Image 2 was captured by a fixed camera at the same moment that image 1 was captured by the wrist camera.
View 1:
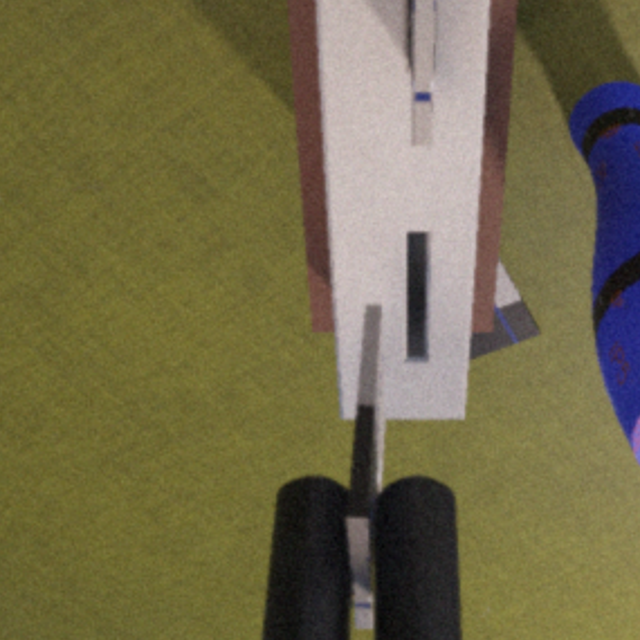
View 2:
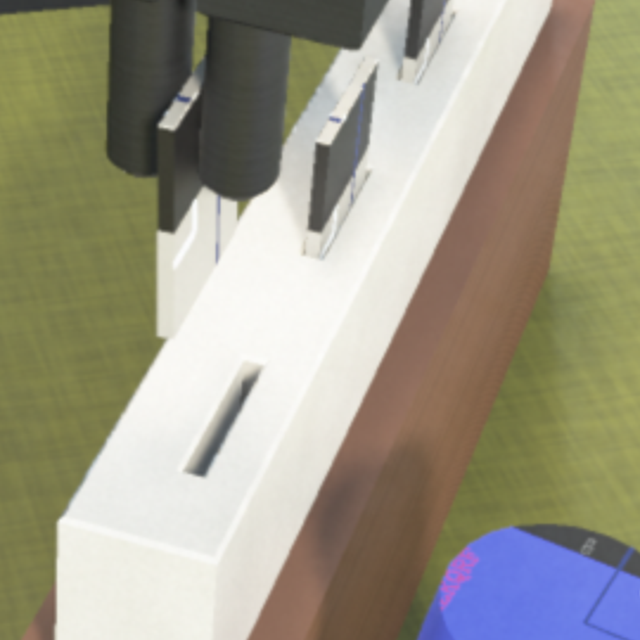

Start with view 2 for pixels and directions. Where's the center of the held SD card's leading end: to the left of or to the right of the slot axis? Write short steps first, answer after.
Leading end at [198, 283], slot at [224, 414]
Gap along the axis ≈ 17.7 mm
Pushed straight in, it lands at [191, 389]
Its miss has a component of 34.3 px to the left
Scale that way ≈ 7.59 px/mm
Offset = 34.3 / 7.59 = 4.5 mm
=> Left
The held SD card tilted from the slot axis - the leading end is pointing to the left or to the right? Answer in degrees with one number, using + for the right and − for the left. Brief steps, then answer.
Leading end at [198, 283]
30 mm back along its center line: [200, 87]
If it were straight, that would be at [210, 85]
The difference has a component of 9.7 px to the left
At about 8.31 px/mm, that's 9.7 / 8.31 = 1.2 mm
Its rear end leans asin(1.2 / 30) = 2° that way, so its leading end points to the right
=> 2
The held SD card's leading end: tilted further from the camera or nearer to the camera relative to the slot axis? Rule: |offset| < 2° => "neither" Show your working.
Leading end at [198, 283]
30 mm back along its center line: [200, 87]
If it were straight, that would be at [210, 85]
The difference has a component of 2.2 px nearer to the camera
At about 4.51 px/mm, that's 2.2 / 4.51 = 0.5 mm
Its rear end leans asin(0.5 / 30) = 1° that way, so its leading end points further from the camera
=> neither
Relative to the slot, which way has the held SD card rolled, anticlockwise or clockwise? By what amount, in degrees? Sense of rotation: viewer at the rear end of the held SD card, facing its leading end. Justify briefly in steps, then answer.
Across its leading end, its midline runs from [190, 281] to [206, 285]
Matched to the slot, that would run from [190, 281] to [206, 285]
So it's rolled about 0°
=> 0°
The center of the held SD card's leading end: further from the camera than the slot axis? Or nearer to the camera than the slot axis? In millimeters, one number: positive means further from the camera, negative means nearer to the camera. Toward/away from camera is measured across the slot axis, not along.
4.6
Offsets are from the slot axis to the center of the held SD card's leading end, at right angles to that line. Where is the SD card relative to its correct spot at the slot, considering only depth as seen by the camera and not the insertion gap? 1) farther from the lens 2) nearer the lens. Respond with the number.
1
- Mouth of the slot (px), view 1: [416, 300]
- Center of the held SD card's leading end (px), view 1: [375, 370]
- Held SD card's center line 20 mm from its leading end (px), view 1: [367, 492]
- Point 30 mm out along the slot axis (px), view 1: [419, 456]
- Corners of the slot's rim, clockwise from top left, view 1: [407, 233], [428, 233], [425, 359], [406, 359]
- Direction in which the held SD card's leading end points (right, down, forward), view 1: [0.03, -0.67, 0.74]
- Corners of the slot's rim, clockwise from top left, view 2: [244, 356], [264, 361], [203, 475], [181, 469]
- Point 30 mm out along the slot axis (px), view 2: [237, 229]
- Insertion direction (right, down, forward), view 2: [-0.10, 0.77, 0.63]
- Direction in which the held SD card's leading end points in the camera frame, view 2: [-0.06, 0.76, 0.65]
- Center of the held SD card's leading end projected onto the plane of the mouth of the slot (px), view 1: [378, 284]
